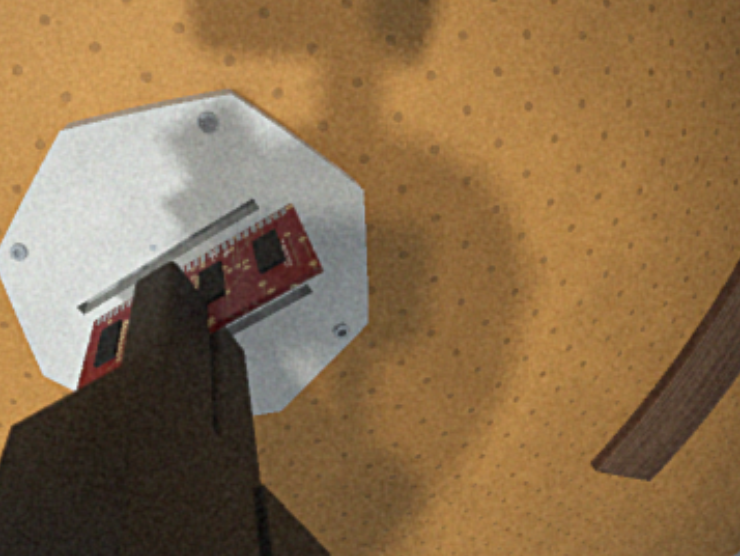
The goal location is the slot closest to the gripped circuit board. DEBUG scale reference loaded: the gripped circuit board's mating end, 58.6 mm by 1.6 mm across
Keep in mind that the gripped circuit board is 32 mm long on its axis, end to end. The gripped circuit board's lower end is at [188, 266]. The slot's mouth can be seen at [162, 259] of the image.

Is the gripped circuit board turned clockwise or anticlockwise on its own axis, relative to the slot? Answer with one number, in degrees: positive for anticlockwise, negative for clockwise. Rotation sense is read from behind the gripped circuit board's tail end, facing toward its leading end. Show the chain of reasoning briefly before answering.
Across its leading end, its midline runs from [98, 320] to [289, 206]
Matched to the slot, that would run from [98, 320] to [289, 206]
So it's rolled about 0°
Final answer: 0

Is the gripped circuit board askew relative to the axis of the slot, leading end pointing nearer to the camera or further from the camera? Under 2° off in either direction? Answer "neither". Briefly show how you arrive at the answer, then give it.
Leading end at [188, 266]
10 mm back along its center line: [188, 286]
If it were straight, that would be at [188, 286]
The difference has a component of 0.1 px nearer to the camera
At about 3.8 px/mm, that's 0.1 / 3.8 = 0.0 mm
Its tail end leans asin(0.0 / 10) = 0° that way
Final answer: neither

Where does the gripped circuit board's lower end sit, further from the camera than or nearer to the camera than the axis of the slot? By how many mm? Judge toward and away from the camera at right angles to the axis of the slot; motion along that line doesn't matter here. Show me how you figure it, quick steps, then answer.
Leading end at [188, 266], slot at [162, 259]
Gap along the axis ≈ 16.4 mm
Pushed straight in, it lands at [188, 237]
Its miss has a component of 23.5 px nearer to the camera
Scale that way ≈ 3.27 px/mm
Offset = 23.5 / 3.27 = 7.2 mm
Final answer: Nearer, 7.2 mm

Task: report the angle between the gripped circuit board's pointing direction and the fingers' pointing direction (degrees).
0°
